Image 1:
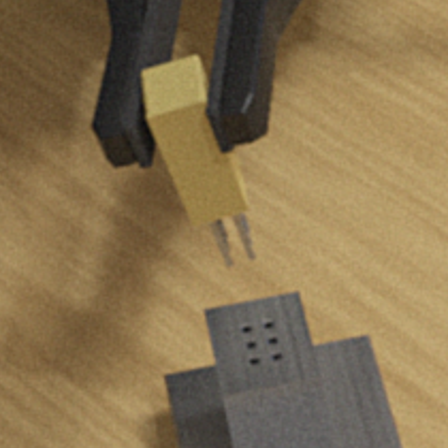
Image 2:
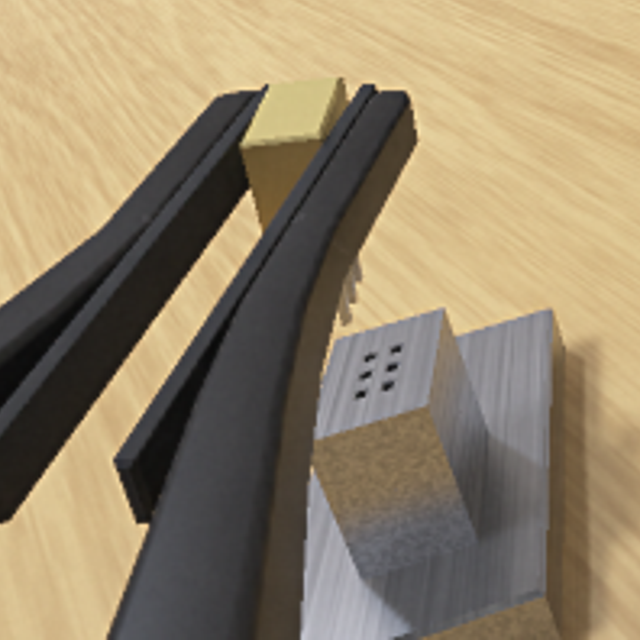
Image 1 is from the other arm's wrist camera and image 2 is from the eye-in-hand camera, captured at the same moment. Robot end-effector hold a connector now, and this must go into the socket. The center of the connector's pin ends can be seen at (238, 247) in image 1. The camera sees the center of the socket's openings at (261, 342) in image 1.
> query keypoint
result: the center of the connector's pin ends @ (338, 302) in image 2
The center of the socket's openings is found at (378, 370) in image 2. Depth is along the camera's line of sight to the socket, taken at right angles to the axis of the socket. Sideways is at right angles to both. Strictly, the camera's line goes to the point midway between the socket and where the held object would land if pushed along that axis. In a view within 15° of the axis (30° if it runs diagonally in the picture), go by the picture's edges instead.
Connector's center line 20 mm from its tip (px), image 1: (176, 96)
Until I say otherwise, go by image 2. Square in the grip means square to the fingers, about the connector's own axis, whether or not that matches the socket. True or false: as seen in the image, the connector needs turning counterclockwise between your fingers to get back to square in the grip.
False
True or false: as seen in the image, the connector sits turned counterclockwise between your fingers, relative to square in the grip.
True
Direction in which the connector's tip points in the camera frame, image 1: [0.18, 0.66, 0.73]
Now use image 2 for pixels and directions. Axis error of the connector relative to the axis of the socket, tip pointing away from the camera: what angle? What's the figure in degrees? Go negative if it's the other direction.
10
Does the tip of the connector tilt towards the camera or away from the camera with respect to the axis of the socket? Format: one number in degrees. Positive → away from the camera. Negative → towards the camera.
10
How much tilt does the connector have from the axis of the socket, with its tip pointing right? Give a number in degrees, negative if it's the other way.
-6
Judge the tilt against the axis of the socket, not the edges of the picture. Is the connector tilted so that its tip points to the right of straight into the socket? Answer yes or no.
no
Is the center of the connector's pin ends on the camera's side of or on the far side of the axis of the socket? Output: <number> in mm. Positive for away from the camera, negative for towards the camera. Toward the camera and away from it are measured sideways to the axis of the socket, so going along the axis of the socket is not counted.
-3.8
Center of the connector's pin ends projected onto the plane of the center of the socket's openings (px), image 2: (376, 399)
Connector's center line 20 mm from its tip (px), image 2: (297, 122)
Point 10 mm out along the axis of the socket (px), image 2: (346, 287)
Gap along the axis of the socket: 11.3 mm
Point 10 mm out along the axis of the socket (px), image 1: (250, 279)
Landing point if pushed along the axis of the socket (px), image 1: (251, 318)
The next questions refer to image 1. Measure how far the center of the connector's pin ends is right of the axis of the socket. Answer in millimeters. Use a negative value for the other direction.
-0.6
